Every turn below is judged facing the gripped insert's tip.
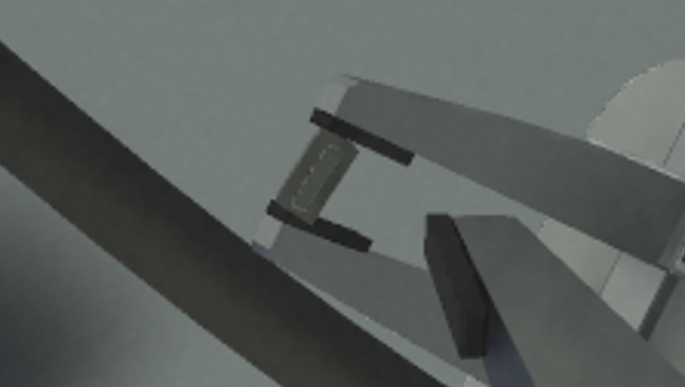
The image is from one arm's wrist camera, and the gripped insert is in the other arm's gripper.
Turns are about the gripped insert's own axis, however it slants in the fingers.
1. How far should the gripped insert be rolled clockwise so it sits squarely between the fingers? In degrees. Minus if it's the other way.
-7
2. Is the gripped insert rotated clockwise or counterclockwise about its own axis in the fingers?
clockwise
